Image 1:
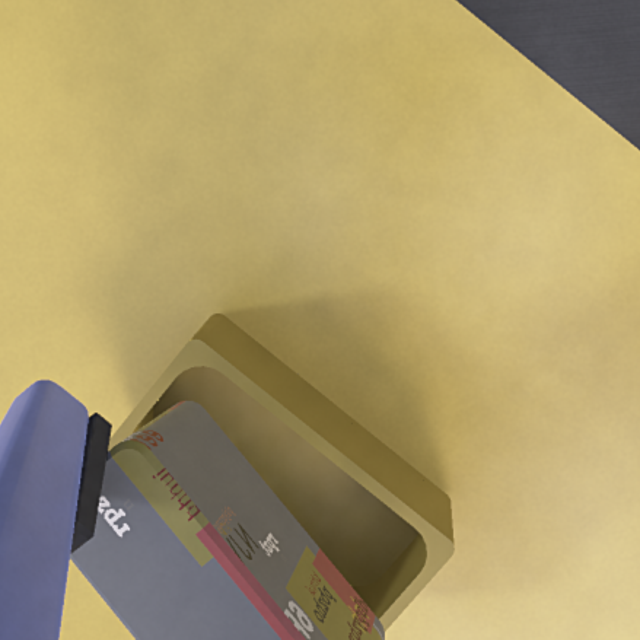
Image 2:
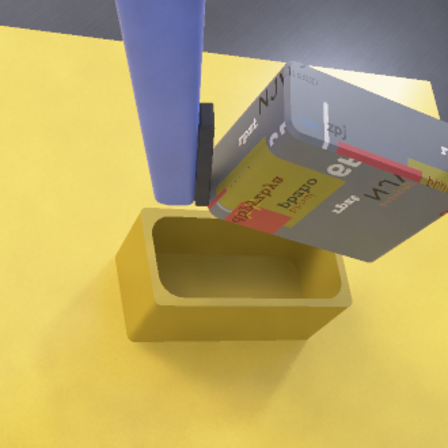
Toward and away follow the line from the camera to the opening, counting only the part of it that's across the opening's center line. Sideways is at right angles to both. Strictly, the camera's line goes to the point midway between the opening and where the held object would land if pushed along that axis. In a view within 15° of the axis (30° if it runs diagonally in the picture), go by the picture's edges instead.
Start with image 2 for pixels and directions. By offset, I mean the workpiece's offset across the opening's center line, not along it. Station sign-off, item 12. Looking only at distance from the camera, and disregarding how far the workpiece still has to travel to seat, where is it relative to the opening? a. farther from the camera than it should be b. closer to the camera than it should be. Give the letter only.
a
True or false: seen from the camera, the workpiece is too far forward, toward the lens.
False
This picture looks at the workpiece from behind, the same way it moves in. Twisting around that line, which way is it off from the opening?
Clockwise.
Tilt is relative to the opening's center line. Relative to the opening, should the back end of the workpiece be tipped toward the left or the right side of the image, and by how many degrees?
Toward the left side, 5.8 degrees
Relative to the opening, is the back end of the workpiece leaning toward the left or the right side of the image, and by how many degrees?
Toward the right side, 5.8 degrees
